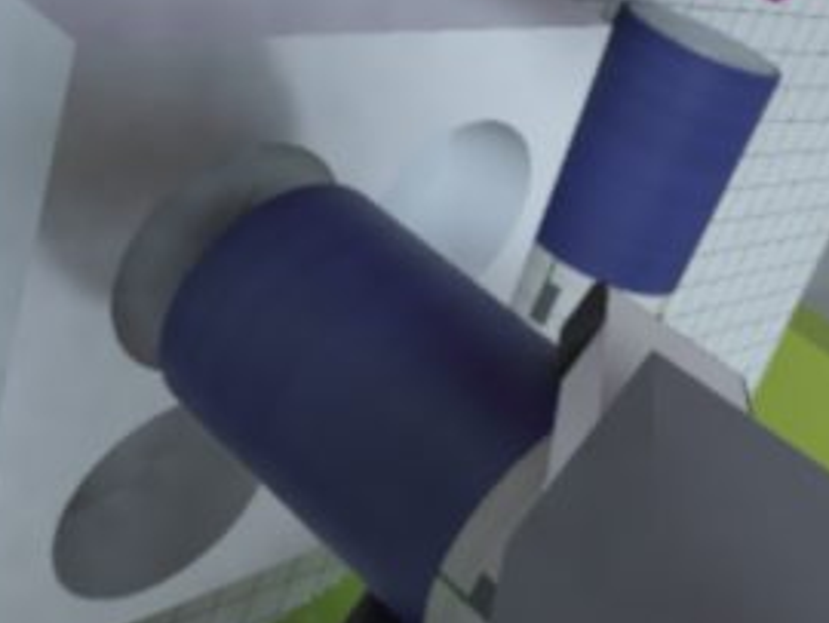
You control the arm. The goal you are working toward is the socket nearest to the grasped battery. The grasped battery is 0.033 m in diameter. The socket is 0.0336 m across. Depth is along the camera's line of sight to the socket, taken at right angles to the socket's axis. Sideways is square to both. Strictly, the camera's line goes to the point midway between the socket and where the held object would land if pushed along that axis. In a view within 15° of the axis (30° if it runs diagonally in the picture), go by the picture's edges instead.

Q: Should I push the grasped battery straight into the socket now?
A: Yes. It's lined up and straight, so push it straight in.
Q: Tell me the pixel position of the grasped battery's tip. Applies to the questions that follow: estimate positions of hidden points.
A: (277, 298)
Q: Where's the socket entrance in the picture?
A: (233, 260)
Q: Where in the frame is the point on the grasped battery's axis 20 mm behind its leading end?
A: (383, 391)
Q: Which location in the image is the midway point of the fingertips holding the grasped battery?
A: (541, 504)
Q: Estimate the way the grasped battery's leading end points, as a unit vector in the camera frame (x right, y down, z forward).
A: [-0.73, -0.51, 0.46]
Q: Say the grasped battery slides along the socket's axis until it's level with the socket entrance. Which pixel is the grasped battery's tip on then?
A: (233, 260)
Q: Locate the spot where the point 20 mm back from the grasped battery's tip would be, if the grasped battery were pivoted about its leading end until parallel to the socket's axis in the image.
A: (383, 391)
